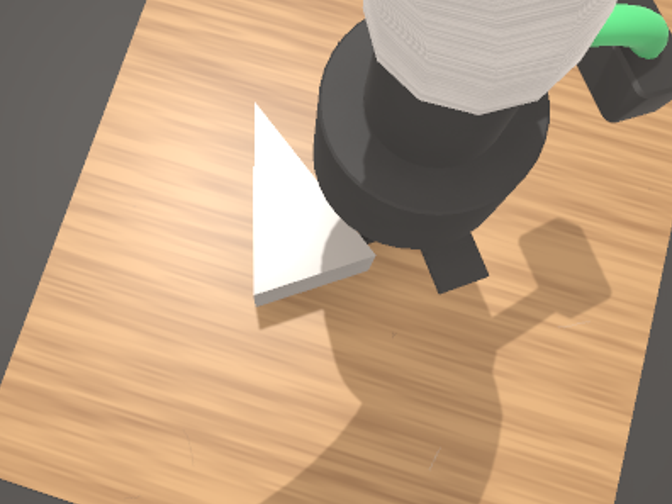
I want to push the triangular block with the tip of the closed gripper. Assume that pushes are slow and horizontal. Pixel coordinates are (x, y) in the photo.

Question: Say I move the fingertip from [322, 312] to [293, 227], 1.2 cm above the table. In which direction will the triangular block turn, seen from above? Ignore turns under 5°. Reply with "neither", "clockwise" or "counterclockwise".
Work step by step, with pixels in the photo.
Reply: In the photo, it goes mostly up.
The center of mass is at [293, 224].
The push's line passes through the center of mass.
Pushing up, through the center of mass, slides it with almost no turn.
Answer: neither
